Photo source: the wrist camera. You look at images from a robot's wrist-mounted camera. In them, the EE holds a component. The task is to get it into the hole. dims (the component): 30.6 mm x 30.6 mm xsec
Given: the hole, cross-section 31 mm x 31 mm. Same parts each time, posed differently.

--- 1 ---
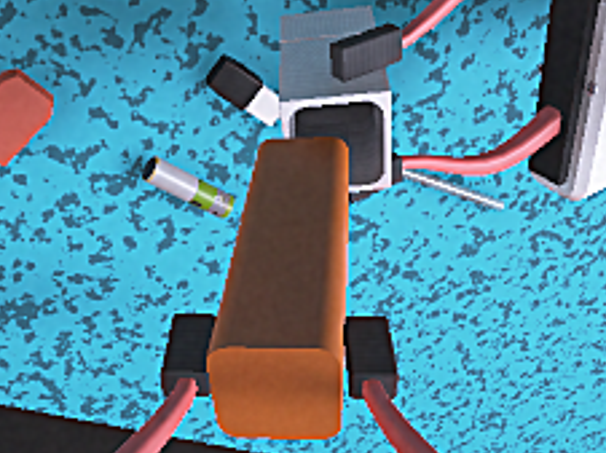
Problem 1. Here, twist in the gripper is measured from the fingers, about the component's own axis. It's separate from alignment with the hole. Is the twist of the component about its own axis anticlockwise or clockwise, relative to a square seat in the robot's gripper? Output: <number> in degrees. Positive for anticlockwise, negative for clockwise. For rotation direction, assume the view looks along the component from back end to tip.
5
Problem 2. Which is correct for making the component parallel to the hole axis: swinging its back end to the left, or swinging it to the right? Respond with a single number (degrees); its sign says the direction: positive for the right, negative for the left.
4

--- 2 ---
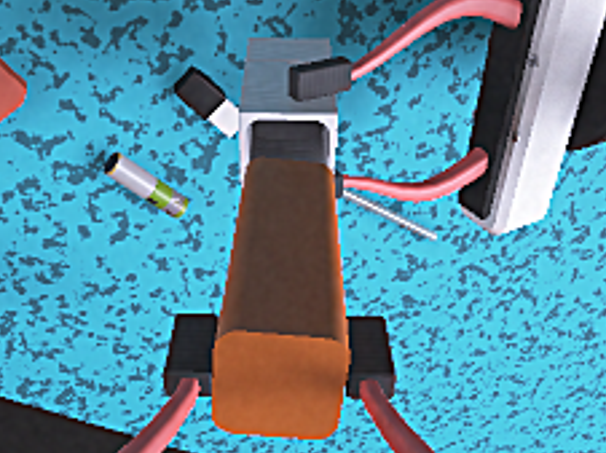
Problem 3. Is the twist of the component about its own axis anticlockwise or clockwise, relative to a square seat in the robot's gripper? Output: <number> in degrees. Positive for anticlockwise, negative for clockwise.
-4
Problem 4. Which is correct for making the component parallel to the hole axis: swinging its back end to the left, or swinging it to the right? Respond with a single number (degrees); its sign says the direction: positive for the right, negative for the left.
1

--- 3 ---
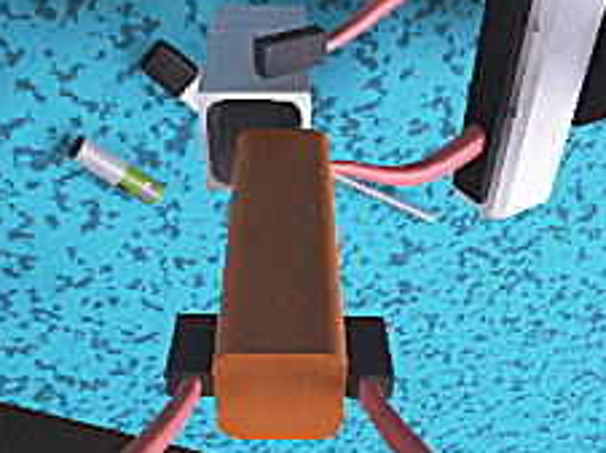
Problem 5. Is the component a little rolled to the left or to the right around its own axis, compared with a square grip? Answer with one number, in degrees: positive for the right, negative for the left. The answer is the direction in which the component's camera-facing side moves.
0
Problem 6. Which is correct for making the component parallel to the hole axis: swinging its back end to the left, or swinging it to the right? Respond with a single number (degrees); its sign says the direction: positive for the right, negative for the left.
0

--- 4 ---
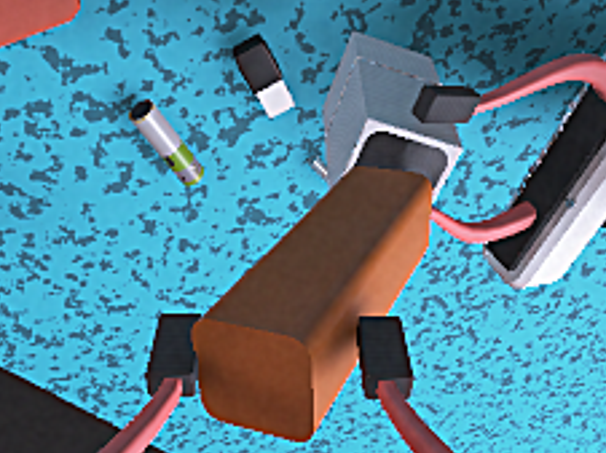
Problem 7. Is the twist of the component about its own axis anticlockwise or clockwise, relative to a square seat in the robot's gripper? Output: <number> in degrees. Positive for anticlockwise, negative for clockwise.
4
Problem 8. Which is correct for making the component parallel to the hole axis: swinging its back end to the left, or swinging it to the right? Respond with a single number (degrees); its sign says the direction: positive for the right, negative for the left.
21

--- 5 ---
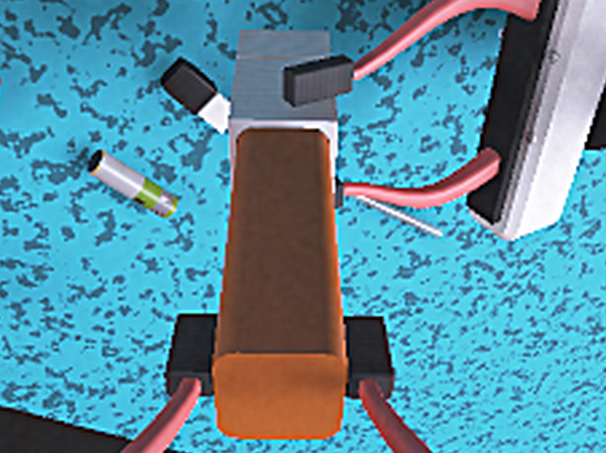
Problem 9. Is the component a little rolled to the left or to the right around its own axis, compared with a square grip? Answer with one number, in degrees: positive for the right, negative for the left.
0
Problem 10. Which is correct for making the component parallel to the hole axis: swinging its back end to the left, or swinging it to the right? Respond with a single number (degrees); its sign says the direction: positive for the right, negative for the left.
0

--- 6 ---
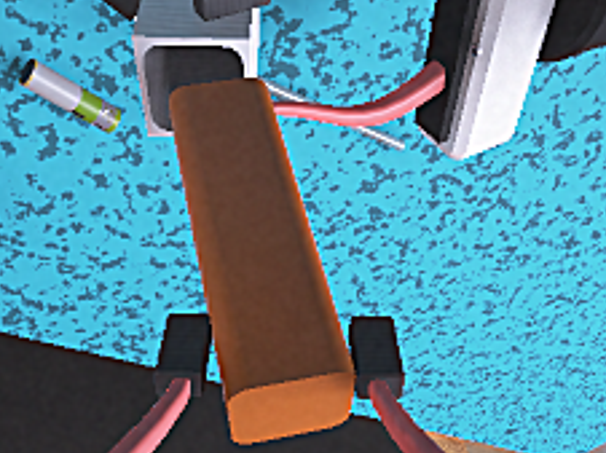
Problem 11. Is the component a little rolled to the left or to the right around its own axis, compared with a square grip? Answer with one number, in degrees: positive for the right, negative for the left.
0
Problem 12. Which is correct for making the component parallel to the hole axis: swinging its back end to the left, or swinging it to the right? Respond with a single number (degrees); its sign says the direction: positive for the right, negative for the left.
-14

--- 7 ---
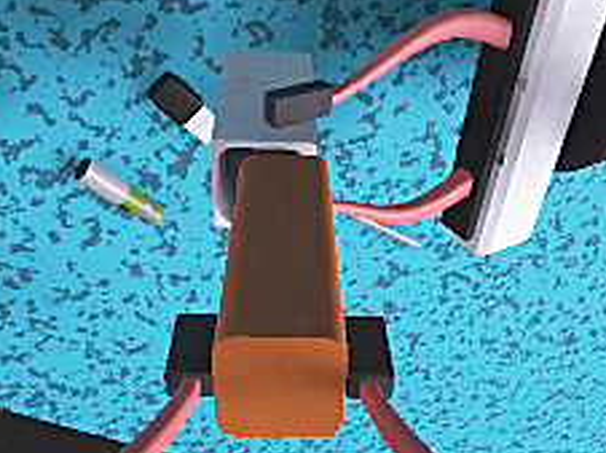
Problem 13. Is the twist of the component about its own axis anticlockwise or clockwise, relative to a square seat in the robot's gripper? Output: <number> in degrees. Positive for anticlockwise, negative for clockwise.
0
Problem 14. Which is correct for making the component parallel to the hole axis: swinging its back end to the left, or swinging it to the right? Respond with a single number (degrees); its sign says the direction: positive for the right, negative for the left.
1

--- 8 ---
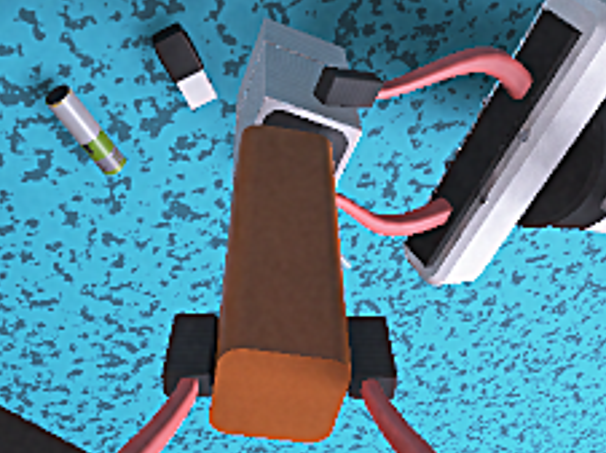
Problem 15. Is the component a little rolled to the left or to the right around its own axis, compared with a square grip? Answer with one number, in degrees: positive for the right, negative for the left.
9
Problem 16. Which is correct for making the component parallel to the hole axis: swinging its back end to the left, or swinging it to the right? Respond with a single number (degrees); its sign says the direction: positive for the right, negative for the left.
2
